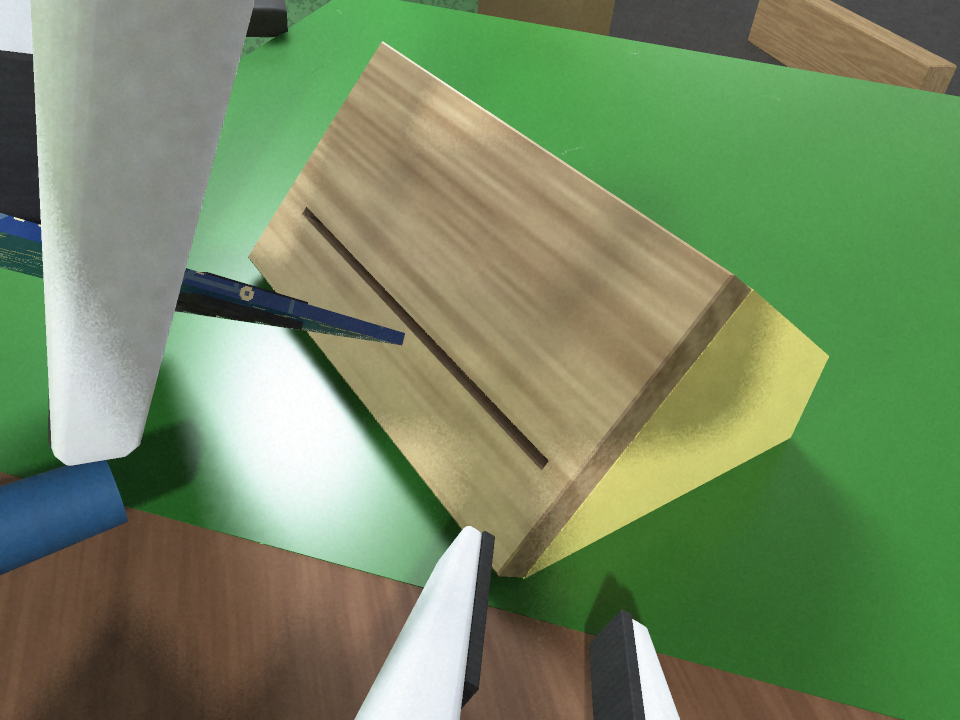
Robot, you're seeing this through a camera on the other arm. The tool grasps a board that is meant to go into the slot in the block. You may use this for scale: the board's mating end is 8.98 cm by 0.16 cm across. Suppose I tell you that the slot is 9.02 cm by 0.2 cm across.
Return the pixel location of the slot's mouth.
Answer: (403, 315)
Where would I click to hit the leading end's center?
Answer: (254, 318)
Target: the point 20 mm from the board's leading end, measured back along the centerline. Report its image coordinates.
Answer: (134, 286)
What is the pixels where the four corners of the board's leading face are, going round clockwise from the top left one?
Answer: (170, 303), (396, 332), (393, 344), (168, 310)
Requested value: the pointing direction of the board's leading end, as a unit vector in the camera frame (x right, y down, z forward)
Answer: [0.74, 0.21, 0.64]
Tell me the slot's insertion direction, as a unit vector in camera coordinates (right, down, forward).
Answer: [0.60, 0.23, 0.76]
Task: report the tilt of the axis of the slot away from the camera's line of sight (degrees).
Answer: 47
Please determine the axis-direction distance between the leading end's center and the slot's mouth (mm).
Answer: 28.3
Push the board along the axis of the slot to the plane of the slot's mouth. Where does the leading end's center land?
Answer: (373, 358)
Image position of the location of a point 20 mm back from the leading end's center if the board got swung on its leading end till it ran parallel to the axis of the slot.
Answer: (145, 282)
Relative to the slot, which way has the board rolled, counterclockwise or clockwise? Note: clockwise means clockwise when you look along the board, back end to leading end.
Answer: counterclockwise
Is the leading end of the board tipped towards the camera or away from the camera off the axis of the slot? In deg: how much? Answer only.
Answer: 10 degrees towards
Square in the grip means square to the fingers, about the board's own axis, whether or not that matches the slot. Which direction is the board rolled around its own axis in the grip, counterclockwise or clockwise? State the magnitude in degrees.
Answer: 28 degrees counterclockwise
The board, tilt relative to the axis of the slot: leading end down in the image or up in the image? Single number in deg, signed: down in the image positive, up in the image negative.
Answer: -4
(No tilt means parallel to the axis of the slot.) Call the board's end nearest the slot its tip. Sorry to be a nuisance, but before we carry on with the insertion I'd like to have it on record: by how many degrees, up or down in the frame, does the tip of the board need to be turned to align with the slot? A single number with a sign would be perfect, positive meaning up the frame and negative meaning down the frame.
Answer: -4°
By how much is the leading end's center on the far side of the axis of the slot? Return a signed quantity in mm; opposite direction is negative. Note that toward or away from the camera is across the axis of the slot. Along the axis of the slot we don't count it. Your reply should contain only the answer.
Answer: 3.8
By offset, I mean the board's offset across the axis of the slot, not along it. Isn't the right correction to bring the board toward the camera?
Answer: Yes
